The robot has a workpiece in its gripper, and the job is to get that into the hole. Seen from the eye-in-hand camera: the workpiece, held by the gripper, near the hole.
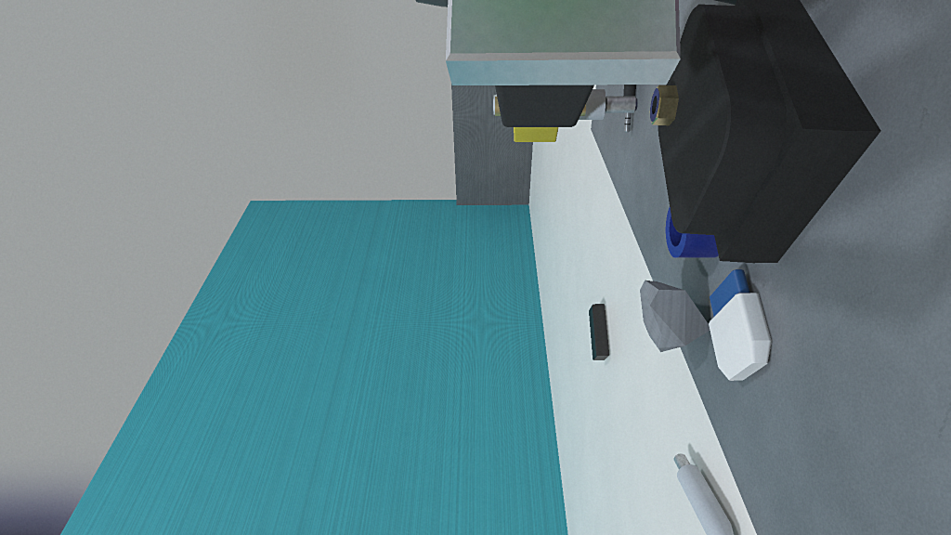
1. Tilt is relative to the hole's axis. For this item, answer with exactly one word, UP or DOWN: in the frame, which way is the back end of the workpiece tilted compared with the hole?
DOWN
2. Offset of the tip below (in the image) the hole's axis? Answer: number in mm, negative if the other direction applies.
0.1
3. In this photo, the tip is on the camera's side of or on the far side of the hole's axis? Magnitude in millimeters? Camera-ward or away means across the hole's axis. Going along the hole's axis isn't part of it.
far side, 0.1 mm
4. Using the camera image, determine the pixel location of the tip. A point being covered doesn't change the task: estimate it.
(636, 104)
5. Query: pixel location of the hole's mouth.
(654, 105)
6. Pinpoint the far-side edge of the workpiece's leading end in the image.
(635, 104)
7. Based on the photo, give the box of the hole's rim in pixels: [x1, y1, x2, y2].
[652, 95, 657, 114]
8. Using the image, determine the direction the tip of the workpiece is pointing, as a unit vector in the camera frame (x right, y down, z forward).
[1.00, 0.02, -0.07]
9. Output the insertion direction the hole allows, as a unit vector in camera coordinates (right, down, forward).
[1.00, 0.06, -0.04]
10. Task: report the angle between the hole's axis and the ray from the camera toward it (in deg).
76°
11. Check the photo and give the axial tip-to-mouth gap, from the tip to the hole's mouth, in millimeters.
6.0 mm
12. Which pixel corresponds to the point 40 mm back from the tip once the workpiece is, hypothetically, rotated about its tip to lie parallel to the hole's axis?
(517, 98)
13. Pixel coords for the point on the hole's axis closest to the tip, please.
(636, 104)
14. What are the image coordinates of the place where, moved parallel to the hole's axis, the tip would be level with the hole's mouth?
(654, 105)
